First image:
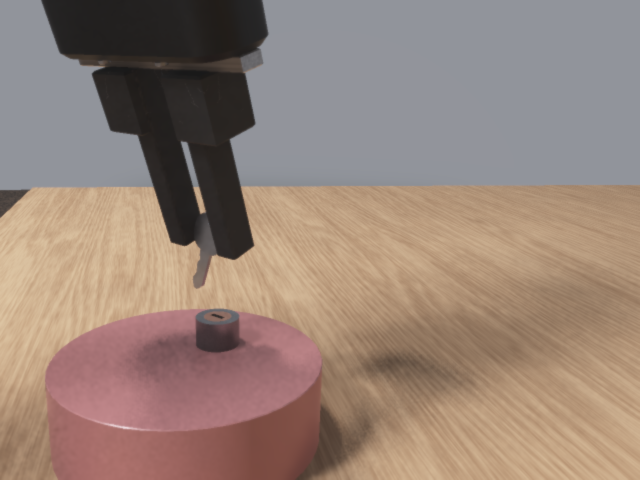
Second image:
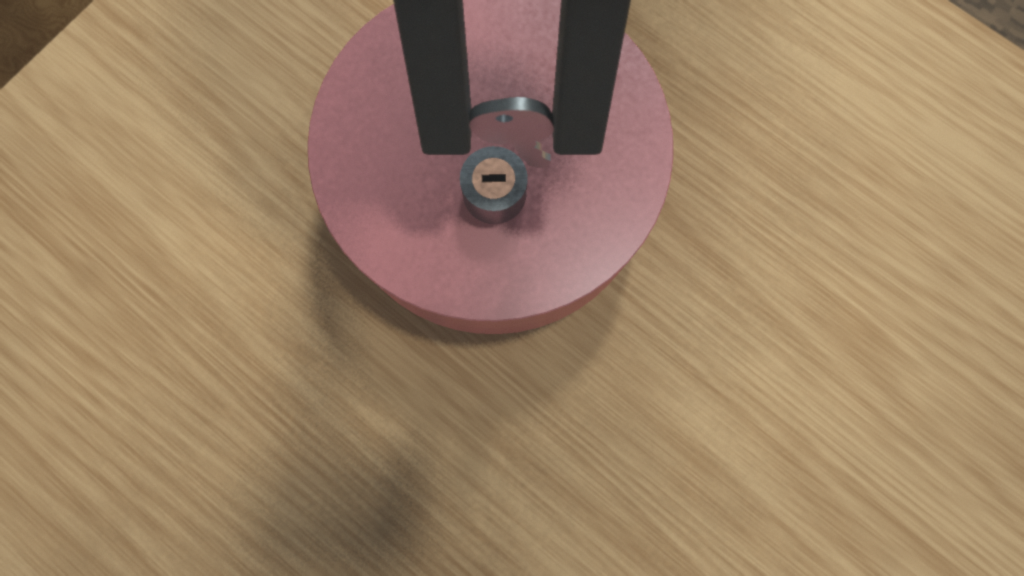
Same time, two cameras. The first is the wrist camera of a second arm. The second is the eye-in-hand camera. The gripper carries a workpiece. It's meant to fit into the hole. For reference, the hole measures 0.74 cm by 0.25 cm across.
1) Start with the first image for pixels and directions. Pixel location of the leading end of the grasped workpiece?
(196, 287)

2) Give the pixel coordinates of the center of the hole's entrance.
(217, 316)

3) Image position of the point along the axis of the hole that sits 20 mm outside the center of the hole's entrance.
(217, 275)

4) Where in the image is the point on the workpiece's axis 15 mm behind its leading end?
(203, 260)

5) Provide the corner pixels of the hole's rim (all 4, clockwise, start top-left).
(210, 315), (213, 313), (225, 317), (221, 319)

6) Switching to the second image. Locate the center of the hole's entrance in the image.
(493, 178)

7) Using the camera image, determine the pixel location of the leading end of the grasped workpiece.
(543, 164)

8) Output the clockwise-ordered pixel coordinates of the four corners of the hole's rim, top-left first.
(481, 174), (505, 173), (506, 181), (481, 182)

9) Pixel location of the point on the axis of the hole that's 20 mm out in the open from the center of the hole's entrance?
(491, 151)

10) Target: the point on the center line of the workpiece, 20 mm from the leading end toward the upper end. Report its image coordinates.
(523, 137)

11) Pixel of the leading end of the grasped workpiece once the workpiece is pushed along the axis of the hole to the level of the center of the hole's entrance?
(540, 178)

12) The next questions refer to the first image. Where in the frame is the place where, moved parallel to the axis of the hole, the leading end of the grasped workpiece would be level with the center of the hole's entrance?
(196, 308)

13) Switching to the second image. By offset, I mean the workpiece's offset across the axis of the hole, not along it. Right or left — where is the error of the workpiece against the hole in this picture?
Right

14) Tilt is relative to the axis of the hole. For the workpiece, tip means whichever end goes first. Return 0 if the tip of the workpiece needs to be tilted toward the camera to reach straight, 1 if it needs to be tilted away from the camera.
0

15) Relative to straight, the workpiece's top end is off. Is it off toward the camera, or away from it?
toward

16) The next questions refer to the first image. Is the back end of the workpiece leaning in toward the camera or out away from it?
toward

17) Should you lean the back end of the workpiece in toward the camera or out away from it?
away
